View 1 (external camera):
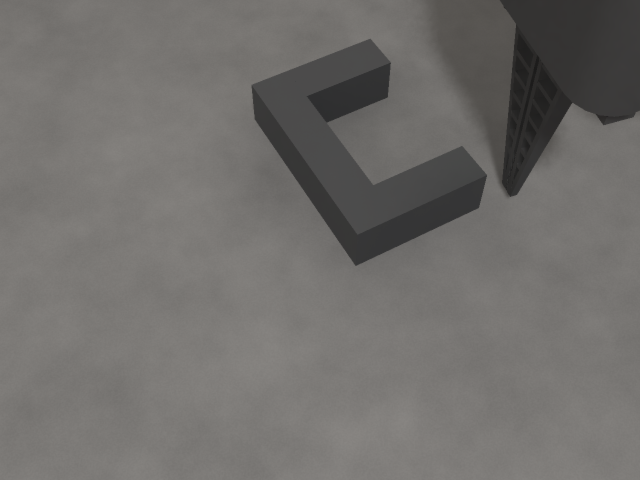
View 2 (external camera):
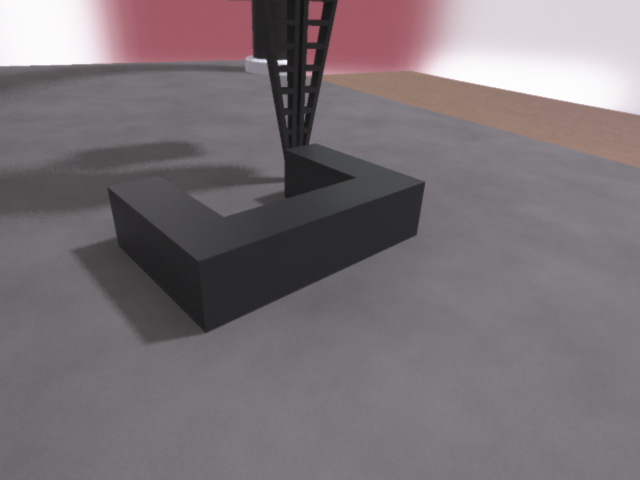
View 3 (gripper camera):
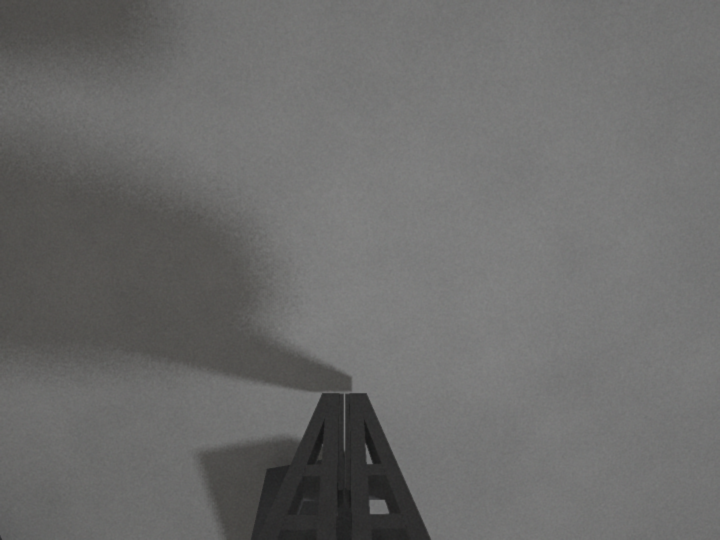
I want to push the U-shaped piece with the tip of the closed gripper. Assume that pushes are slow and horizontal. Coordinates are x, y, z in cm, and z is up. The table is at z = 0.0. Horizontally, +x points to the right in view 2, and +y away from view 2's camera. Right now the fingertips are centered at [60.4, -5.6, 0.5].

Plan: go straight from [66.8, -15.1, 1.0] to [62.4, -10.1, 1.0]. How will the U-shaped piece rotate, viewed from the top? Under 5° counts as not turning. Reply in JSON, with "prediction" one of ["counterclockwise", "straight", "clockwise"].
{"prediction": "counterclockwise"}
